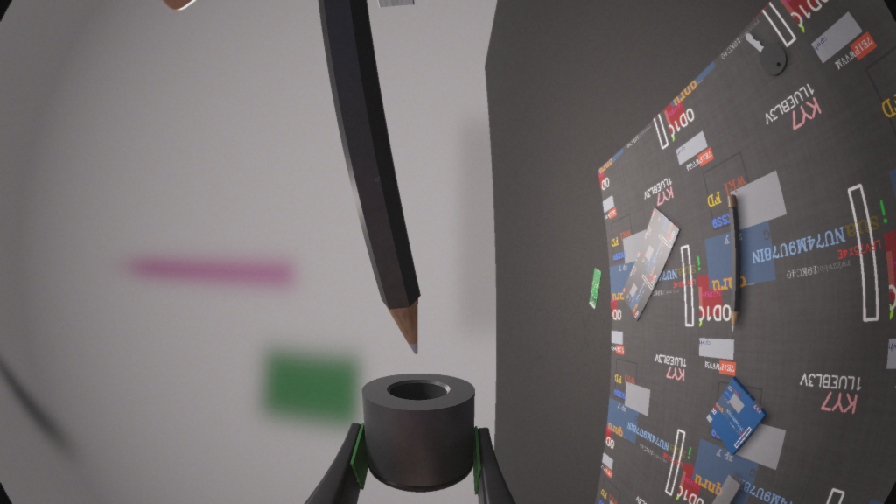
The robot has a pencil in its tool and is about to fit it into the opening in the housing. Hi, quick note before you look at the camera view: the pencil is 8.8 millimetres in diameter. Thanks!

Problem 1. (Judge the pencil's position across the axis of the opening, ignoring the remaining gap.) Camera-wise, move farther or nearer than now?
Farther
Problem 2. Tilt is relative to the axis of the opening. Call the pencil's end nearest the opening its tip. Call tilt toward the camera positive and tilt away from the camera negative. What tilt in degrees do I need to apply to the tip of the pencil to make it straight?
+31°
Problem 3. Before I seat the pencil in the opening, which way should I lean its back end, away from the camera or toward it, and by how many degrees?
Away from the camera, by 31 degrees.
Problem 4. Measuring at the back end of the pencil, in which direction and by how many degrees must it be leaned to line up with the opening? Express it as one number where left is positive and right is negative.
-11°
